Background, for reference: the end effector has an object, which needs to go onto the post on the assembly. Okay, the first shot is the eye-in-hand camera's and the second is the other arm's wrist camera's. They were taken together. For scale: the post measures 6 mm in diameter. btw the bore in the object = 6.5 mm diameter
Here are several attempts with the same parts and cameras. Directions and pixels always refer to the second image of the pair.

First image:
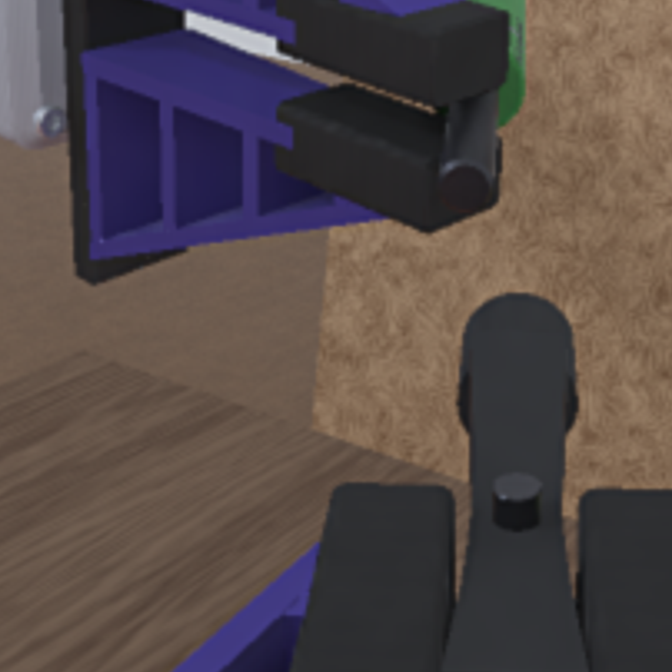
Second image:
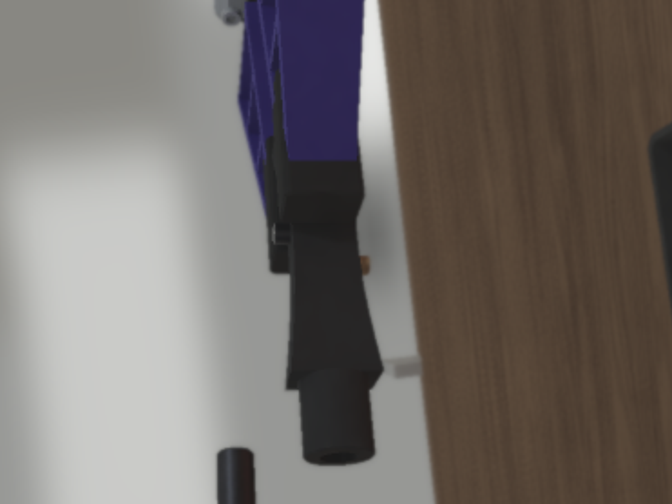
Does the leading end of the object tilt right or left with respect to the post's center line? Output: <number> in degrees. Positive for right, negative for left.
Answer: 0
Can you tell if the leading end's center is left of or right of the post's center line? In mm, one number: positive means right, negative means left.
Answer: 16.6
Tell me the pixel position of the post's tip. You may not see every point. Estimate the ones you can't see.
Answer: (235, 451)
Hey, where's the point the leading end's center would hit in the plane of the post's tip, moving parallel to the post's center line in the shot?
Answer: (339, 458)
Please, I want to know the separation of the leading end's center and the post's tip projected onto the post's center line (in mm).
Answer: 0.2

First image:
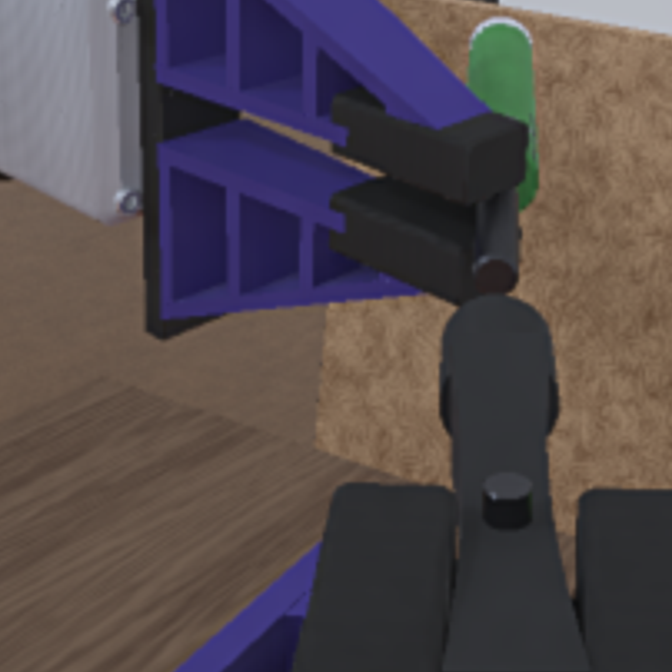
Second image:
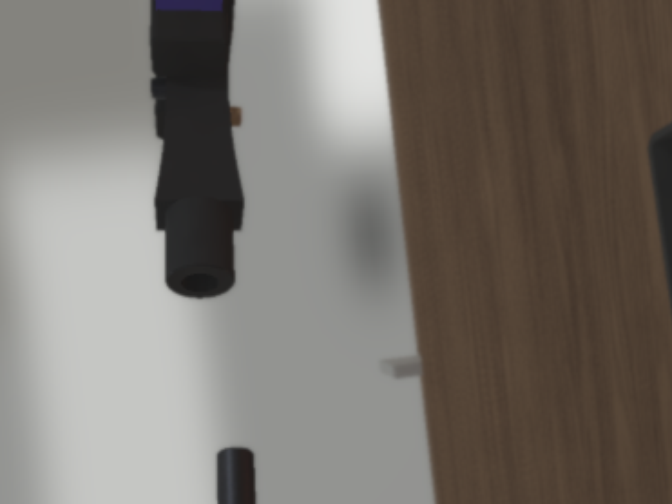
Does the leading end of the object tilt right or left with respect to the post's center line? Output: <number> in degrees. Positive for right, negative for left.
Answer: 0
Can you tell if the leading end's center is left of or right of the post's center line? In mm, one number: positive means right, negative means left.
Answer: -5.1
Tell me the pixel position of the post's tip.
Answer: (235, 451)
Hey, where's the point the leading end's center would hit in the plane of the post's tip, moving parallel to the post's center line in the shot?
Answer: (202, 452)
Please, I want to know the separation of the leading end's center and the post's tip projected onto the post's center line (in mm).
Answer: 29.7
